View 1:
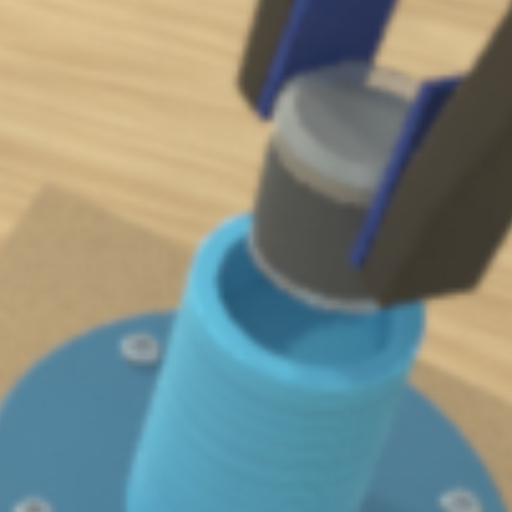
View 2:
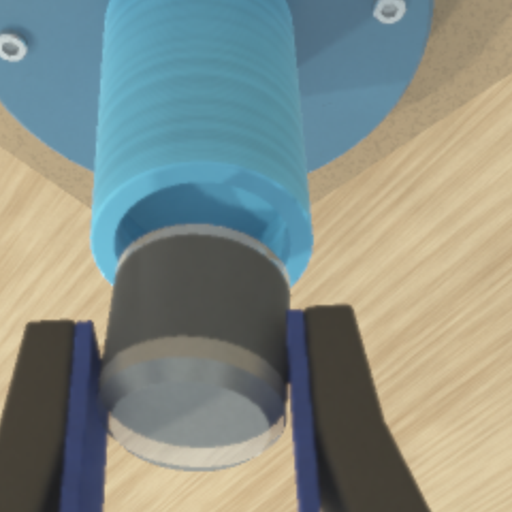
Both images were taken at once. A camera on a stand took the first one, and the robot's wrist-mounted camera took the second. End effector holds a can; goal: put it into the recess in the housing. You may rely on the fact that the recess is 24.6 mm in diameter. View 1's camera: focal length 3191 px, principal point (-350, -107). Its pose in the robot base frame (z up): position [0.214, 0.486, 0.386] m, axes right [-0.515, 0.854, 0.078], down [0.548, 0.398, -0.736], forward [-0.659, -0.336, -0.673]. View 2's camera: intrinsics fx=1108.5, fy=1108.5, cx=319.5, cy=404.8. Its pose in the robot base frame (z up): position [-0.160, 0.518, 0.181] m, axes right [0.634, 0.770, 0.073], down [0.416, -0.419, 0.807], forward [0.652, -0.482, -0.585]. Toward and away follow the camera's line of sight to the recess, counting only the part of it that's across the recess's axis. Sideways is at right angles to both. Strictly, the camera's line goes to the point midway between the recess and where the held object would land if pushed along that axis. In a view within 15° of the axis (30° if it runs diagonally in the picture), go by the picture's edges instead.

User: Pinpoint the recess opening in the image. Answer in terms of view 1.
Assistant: (309, 294)
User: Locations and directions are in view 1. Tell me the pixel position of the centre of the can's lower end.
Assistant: (335, 257)
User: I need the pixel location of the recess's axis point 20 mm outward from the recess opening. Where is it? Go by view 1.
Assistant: (343, 192)
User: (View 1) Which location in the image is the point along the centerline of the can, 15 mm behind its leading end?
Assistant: (356, 173)
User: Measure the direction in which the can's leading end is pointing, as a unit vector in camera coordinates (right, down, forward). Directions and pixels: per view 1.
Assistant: [-0.05, 0.78, 0.62]
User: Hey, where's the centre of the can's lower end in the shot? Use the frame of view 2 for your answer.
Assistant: (204, 275)
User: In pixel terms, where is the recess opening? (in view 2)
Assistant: (203, 248)
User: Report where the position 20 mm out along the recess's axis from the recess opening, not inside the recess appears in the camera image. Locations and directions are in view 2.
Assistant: (204, 360)
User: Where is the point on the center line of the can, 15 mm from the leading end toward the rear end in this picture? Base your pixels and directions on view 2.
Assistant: (196, 363)
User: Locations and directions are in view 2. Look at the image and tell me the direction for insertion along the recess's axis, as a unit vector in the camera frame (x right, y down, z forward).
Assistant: [-0.07, -0.81, 0.59]
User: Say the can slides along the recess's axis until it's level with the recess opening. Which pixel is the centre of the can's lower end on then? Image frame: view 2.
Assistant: (203, 237)
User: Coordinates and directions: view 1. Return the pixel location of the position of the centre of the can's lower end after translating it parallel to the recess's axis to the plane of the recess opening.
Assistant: (323, 292)
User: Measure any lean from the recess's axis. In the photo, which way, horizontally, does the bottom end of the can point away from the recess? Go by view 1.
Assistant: Right
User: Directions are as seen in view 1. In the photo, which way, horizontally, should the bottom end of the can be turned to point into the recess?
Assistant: Left
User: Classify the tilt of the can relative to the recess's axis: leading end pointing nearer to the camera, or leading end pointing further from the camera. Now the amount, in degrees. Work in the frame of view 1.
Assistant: Nearer, 3°
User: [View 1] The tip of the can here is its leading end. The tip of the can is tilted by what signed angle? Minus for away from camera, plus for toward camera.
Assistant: +3°
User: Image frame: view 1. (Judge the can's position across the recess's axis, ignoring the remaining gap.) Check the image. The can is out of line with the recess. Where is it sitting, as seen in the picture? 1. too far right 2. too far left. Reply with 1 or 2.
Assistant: 1
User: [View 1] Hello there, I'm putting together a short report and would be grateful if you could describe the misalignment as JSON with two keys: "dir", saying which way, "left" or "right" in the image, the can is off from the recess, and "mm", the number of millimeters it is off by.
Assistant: {"dir": "right", "mm": 2}
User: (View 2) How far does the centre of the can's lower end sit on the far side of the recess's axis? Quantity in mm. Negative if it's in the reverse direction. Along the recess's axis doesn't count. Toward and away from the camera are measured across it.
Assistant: -2
